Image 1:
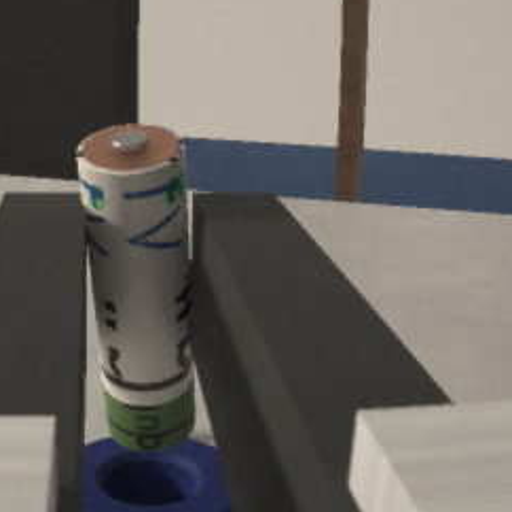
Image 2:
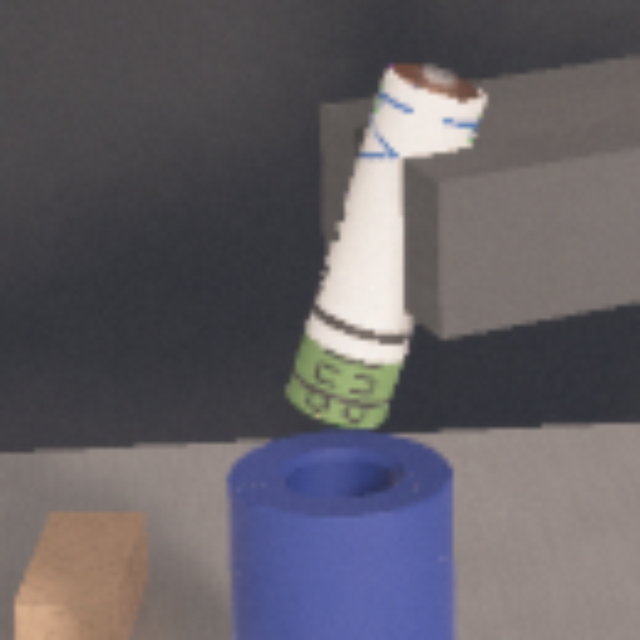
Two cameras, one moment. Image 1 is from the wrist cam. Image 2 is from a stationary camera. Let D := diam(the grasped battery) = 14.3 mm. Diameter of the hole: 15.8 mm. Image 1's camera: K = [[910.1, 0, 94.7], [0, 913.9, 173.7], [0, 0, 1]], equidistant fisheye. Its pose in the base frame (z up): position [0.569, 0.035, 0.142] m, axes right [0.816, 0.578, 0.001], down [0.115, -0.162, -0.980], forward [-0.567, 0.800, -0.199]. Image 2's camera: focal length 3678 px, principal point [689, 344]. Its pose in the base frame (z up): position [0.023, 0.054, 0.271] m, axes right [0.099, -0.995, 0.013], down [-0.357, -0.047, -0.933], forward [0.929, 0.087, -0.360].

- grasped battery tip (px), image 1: [151, 422]
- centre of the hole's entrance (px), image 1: [149, 476]
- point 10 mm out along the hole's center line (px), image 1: [150, 423]
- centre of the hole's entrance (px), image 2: [340, 472]
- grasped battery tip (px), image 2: [334, 408]
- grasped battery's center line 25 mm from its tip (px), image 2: [385, 246]
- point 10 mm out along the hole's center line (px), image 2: [338, 408]
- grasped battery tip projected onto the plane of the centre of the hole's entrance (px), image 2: [336, 473]
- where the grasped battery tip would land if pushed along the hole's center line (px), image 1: [150, 475]
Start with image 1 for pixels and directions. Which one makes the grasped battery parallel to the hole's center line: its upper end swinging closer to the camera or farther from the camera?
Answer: farther
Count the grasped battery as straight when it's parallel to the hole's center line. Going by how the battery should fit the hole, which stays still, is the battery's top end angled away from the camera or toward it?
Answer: The top end is angled 17 degrees toward the camera.
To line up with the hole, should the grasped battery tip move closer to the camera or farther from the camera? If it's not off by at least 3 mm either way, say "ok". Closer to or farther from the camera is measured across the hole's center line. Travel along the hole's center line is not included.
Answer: ok
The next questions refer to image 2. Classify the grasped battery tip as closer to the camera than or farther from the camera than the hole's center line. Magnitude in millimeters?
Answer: 0.1 mm closer
